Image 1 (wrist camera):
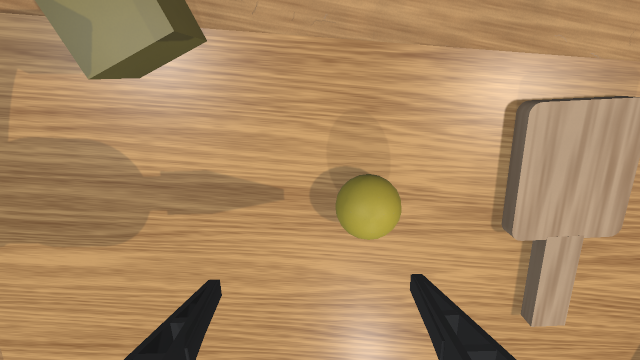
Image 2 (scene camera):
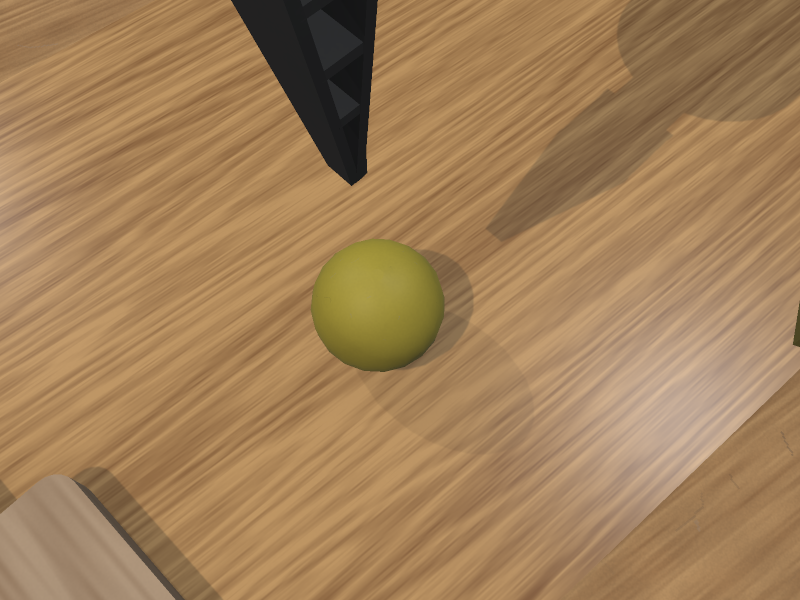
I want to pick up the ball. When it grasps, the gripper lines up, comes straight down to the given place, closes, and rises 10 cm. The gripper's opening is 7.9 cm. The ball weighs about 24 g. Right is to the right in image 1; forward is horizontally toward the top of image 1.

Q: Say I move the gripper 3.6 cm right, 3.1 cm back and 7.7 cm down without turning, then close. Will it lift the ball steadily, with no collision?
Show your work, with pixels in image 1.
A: Open fingertips: (310, 256) and (428, 252)
Their height above the table: 2.6 cm
Way in: clear.
Between the pads: nothing. They close 0.8 cm to the side of it.
Answer: No

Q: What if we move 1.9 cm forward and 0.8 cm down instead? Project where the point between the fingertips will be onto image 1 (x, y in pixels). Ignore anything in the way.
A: (315, 233)

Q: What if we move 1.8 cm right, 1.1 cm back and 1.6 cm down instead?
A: (353, 283)

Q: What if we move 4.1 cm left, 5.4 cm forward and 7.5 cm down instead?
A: (244, 127)

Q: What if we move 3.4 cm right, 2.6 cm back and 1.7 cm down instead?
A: (386, 309)
